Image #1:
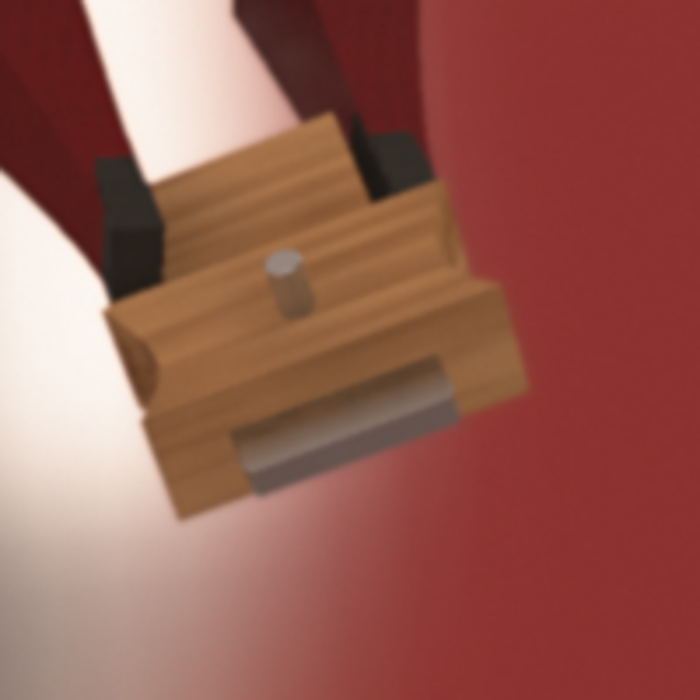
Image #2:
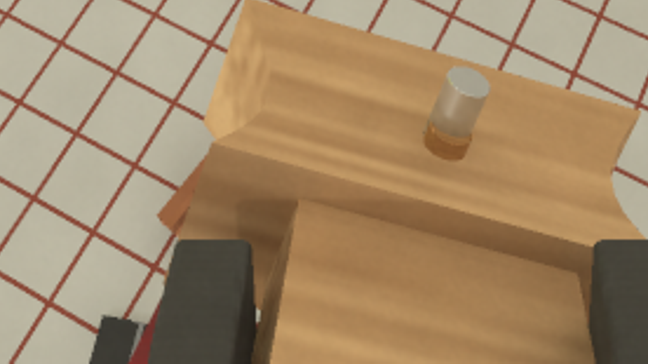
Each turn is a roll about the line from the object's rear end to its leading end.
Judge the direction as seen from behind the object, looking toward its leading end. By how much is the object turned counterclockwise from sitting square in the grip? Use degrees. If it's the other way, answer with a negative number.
-19
